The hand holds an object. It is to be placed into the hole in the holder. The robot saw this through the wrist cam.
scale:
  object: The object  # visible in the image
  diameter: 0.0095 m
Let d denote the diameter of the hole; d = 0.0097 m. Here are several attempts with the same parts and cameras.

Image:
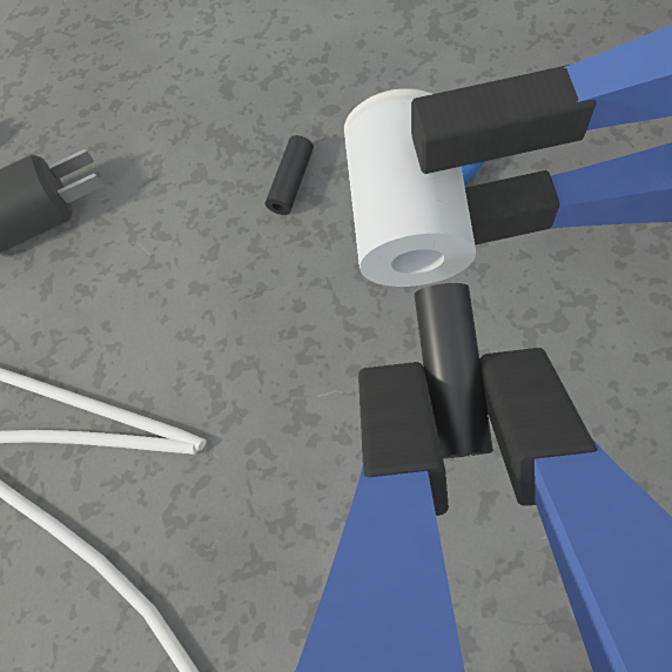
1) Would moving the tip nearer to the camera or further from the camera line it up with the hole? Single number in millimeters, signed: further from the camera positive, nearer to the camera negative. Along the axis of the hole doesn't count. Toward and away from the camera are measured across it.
5.1

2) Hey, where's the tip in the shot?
[441, 291]

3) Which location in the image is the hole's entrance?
[417, 261]

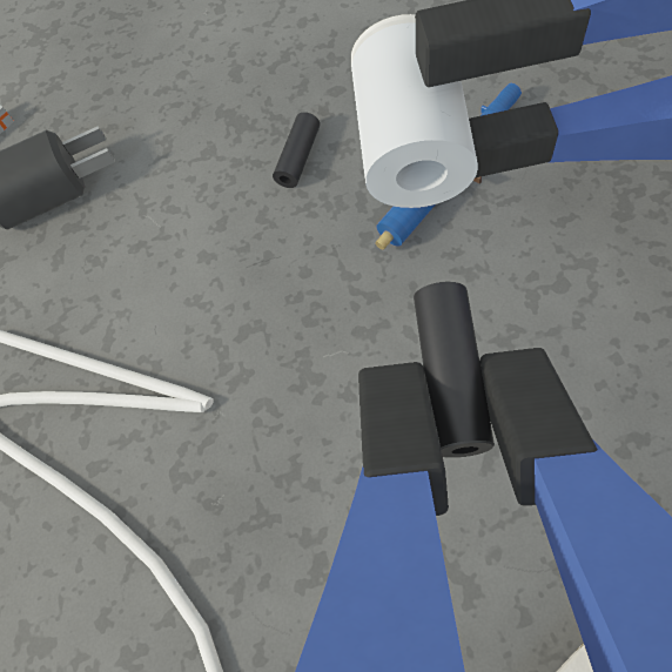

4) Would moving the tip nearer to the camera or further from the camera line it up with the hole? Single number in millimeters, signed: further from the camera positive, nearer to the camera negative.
0.0

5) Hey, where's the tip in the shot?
[440, 294]

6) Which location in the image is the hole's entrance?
[421, 176]
